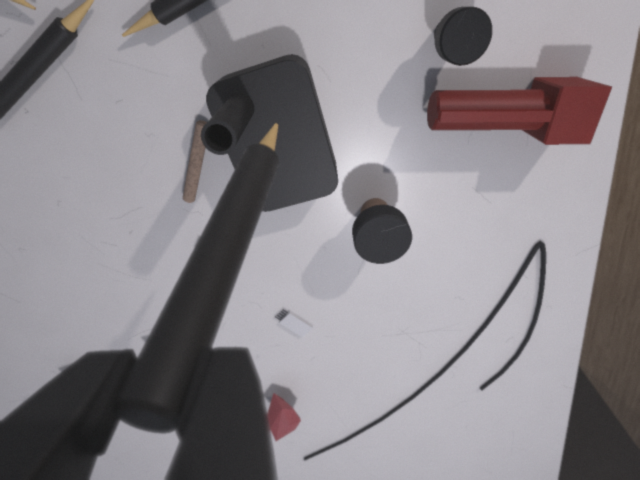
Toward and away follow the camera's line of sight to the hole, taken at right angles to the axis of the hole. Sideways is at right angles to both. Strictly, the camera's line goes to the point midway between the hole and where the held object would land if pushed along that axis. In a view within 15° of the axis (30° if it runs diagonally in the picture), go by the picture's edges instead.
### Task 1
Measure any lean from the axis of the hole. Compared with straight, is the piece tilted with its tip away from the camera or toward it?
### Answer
It's tilted with its tip toward the camera.
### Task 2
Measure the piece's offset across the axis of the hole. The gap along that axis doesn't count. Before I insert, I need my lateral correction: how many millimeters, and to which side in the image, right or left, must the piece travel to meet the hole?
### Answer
15.8 mm, left
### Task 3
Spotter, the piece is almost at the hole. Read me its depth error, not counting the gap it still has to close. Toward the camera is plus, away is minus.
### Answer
+22.3 mm
